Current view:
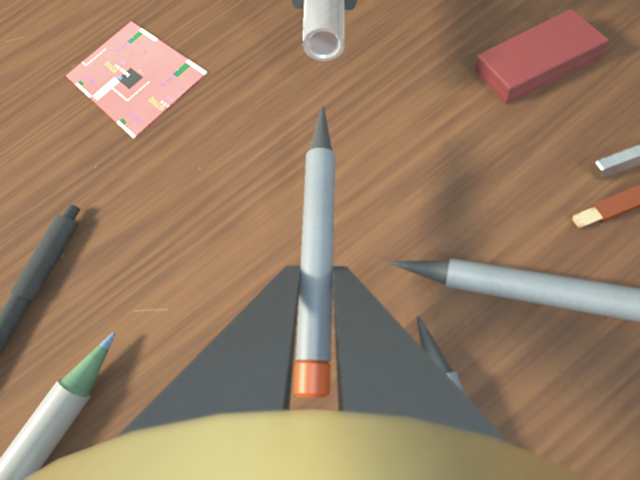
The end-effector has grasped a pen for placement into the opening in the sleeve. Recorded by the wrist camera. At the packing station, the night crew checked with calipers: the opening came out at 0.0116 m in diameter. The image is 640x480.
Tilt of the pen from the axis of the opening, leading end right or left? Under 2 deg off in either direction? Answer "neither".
neither

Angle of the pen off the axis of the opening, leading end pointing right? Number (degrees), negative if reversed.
+1

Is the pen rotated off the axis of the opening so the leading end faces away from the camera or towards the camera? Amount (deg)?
Towards, 1 deg

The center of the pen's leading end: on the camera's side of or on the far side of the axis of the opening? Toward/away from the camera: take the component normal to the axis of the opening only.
Far side

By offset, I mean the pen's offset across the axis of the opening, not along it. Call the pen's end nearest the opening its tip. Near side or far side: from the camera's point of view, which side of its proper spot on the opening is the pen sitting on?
Far side

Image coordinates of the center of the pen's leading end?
[322, 106]

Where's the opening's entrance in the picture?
[323, 45]

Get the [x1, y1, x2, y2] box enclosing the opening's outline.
[308, 32, 338, 56]

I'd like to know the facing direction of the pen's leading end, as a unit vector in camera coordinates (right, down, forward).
[0.03, -0.94, 0.34]

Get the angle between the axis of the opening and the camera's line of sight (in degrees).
44 deg

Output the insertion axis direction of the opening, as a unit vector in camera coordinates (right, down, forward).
[0.01, -0.94, 0.35]

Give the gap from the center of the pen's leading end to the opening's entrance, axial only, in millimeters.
25.4 mm

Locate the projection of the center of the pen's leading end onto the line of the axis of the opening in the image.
[322, 99]

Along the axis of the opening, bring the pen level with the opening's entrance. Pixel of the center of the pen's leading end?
[323, 53]

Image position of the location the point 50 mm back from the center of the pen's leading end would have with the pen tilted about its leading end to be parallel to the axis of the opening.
[320, 232]

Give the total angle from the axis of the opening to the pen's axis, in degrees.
1 deg

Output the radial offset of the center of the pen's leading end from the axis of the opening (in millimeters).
4.1 mm
